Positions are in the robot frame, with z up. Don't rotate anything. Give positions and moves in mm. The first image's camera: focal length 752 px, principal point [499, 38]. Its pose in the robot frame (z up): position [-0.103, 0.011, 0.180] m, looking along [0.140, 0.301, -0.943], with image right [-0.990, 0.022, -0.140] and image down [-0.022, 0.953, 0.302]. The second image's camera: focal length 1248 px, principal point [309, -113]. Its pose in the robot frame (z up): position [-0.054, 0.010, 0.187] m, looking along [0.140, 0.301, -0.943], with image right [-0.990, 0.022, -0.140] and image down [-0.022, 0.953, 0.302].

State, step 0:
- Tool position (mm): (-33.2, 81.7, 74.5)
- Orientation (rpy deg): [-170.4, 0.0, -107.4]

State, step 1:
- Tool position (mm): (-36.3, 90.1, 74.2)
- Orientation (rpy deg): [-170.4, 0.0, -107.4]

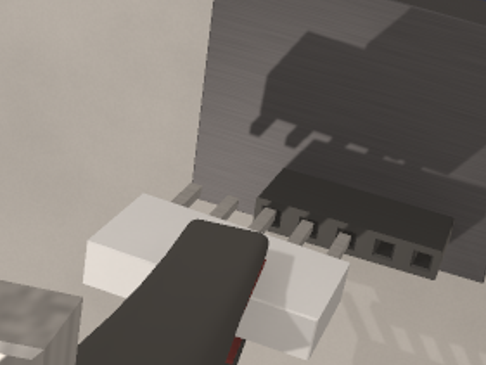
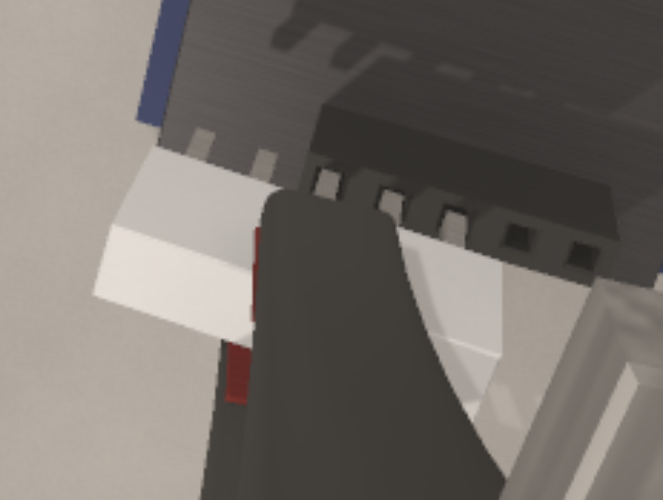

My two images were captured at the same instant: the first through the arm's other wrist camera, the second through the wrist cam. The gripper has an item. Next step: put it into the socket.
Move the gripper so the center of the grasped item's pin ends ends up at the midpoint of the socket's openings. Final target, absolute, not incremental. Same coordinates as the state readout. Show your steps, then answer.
Now at (-36.3, 90.1, 74.2)
Move by (-15.5, 4.9, -0.2)
x: -36.3 - 15.5 = -51.8
y: 90.1 + 4.9 = 95.0
z: 74.2 - 0.2 = 74.0
=> (-51.8, 95.0, 74.0)
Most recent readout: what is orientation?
[-170.4, 0.0, -107.4]
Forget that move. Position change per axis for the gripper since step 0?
(-3.1, 8.4, -0.3)
